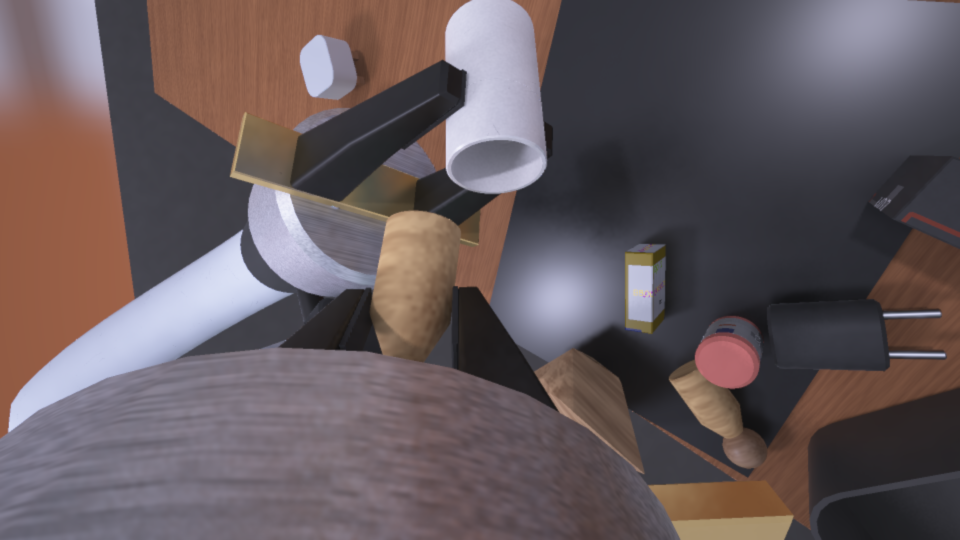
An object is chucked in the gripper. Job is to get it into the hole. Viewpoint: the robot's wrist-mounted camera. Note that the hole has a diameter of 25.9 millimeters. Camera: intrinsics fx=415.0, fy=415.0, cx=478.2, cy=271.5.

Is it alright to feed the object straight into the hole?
Not yet. Tilt the object's rear end 7° right, pivoting on its leading end. Move the object 22 mm right and 23 mm toward the camera. Then slide it straight in.
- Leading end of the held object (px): (424, 228)
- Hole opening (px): (496, 168)
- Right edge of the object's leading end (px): (459, 231)
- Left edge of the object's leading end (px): (388, 224)
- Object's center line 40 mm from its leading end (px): (405, 350)
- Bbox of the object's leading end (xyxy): [388, 210, 459, 243]
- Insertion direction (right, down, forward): [-0.03, -0.94, 0.33]
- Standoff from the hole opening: 7 mm
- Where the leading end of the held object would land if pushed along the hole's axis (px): (424, 207)
